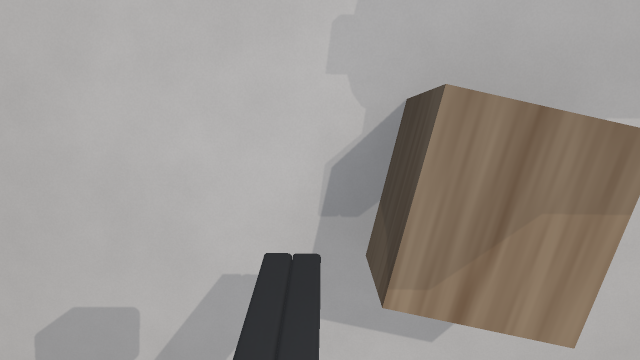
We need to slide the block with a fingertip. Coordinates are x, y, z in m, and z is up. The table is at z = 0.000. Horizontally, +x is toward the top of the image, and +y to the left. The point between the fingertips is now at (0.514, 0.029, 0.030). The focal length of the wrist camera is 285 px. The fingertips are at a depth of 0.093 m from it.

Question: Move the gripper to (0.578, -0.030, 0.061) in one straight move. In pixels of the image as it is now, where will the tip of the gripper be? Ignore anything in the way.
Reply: (600, 28)

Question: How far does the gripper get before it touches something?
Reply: All the way

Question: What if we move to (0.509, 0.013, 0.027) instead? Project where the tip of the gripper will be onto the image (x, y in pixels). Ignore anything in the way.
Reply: (341, 288)

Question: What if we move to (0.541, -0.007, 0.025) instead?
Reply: (404, 192)

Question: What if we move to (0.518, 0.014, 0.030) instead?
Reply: (339, 265)

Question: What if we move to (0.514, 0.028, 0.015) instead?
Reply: (299, 256)
